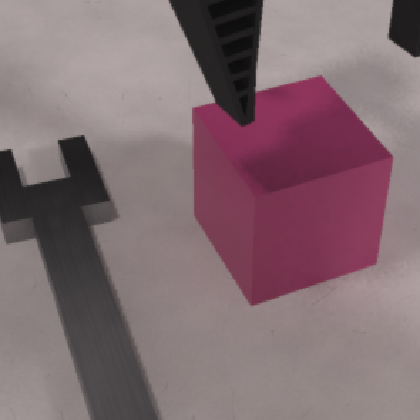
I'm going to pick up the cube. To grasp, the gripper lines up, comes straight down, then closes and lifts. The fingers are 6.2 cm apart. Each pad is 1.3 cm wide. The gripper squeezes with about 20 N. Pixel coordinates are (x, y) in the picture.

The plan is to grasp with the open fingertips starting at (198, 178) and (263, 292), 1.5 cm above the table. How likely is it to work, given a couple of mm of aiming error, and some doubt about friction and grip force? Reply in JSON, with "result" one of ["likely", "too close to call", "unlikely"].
{"result": "likely"}
